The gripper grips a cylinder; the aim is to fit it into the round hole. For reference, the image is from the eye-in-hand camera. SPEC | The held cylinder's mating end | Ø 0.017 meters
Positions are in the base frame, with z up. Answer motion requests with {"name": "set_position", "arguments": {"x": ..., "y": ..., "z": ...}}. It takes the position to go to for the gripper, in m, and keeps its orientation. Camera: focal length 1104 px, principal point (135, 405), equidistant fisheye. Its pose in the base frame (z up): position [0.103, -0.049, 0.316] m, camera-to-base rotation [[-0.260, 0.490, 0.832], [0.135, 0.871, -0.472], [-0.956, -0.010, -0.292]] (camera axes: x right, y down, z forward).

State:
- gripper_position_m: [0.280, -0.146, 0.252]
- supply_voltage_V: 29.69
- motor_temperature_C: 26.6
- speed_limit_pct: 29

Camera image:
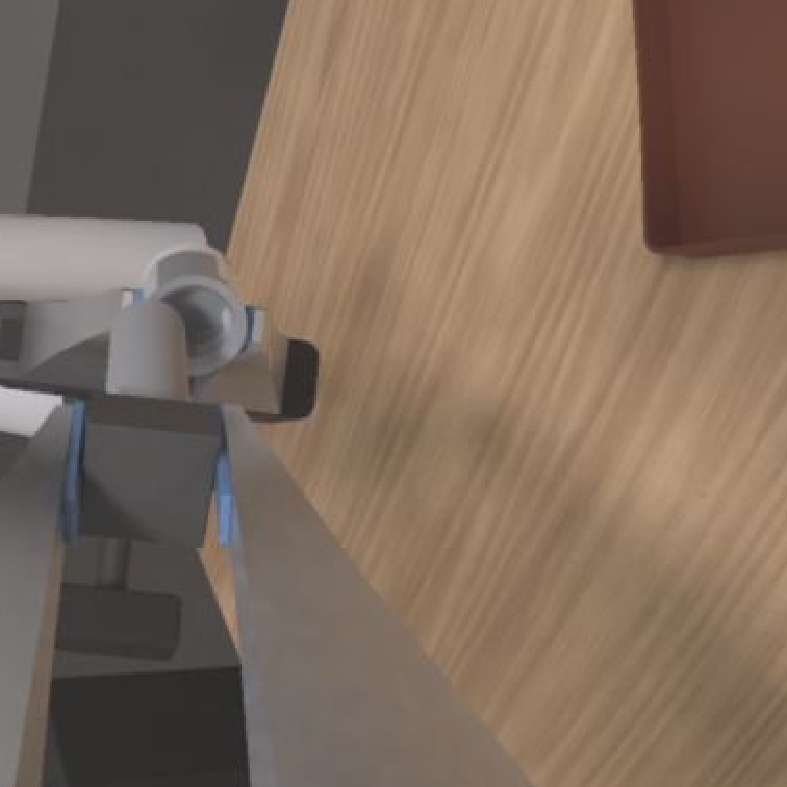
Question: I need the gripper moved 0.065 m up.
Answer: {"name": "set_position", "arguments": {"x": 0.280, "y": -0.146, "z": 0.317}}
